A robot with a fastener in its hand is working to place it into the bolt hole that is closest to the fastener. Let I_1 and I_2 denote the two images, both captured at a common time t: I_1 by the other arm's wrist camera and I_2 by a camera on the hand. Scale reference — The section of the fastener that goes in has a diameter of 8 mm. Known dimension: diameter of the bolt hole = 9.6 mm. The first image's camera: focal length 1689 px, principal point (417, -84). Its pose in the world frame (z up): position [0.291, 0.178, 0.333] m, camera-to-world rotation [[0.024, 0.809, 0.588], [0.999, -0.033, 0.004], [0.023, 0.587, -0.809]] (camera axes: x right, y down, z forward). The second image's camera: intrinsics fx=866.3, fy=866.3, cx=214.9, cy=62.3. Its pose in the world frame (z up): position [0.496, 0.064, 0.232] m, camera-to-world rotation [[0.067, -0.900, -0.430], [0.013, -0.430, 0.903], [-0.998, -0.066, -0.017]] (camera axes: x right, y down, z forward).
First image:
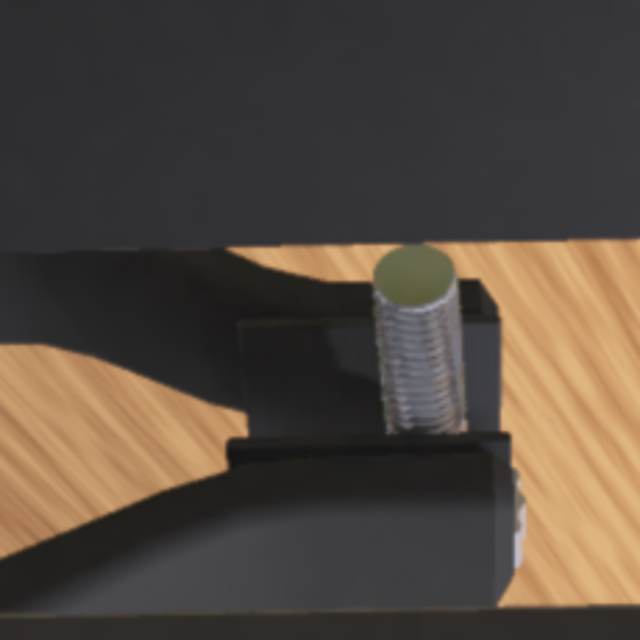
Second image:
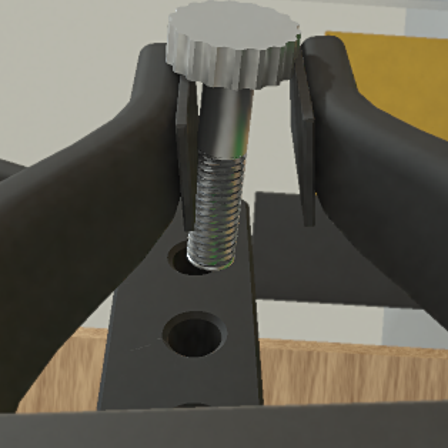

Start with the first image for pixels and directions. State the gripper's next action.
Swing the fastener's tail end 6° to the near side, pivoting on its tip. Shift the fastener 4.1 mm right and 3.1 mm to the near side. Then slide it straight in.
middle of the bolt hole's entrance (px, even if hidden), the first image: (457, 120)
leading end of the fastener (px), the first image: (414, 274)
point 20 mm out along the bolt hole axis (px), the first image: (460, 298)
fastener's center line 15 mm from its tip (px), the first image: (422, 379)
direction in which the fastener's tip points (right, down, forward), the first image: [-0.05, -0.80, -0.60]
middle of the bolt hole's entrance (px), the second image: (194, 333)
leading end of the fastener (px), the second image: (210, 256)
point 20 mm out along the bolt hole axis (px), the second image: (192, 241)
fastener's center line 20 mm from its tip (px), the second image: (221, 149)
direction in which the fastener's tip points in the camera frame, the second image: [-0.09, 0.91, 0.41]
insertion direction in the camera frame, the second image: [0.01, 0.90, 0.43]
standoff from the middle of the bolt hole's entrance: 19.9 mm
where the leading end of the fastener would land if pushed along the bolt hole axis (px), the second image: (212, 350)
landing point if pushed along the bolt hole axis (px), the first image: (408, 99)
